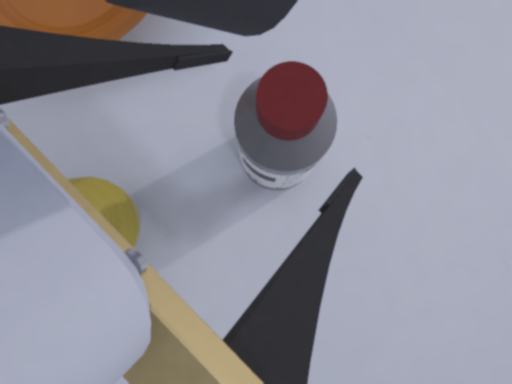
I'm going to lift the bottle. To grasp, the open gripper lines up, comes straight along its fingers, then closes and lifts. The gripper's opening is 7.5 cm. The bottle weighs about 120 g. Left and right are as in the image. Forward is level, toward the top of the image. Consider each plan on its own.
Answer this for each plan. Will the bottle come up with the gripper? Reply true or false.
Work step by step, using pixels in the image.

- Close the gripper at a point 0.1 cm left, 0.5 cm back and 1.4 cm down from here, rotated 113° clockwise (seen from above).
Open fingertips: [212, 159] and [355, 103]
Their height above the table: 7.2 cm
Way in: clear.
The fingers overlap it by 3.0 cm from their tips.
Width at the pads: 4.8 cm
Once gripped, the pads press on it head-on.
Weight: about 120 g
Center of mass: [281, 136]
The pads can hold that.
Answer: true

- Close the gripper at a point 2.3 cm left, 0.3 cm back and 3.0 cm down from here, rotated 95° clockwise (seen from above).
Open fingertips: [185, 182] and [294, 92]
Their height above the table: 5.6 cm
Way in: a finger hits the bottle at [292, 82].
Answer: false
